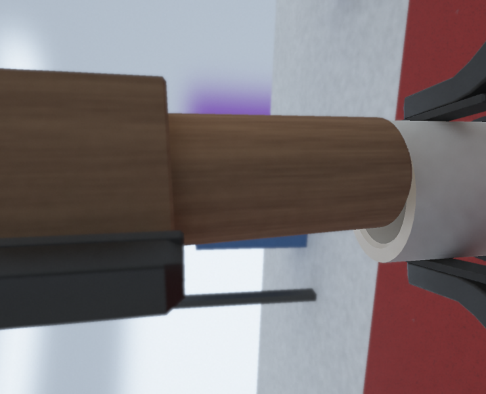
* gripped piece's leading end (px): (381, 172)
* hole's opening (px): (375, 191)
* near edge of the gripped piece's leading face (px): (412, 170)
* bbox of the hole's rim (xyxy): [353, 139, 403, 243]
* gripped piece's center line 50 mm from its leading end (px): (97, 183)
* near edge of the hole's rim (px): (404, 192)
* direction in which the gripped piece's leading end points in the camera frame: [0.94, -0.05, 0.35]
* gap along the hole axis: 3 mm
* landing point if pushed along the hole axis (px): (396, 172)
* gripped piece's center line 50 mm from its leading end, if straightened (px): (102, 176)
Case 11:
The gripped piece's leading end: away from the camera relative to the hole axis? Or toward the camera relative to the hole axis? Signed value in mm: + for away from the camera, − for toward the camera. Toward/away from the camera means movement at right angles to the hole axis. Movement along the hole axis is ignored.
-8
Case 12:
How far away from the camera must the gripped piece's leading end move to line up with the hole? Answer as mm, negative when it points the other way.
8
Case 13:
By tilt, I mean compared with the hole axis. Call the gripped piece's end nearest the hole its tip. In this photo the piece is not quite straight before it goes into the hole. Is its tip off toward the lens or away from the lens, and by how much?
Away from the lens, 8°
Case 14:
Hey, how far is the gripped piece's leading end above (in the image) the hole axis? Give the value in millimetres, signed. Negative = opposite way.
4
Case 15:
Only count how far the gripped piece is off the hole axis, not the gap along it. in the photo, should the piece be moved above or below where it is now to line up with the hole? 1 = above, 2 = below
2
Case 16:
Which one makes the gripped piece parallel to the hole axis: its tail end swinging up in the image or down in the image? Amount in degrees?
up, 1°
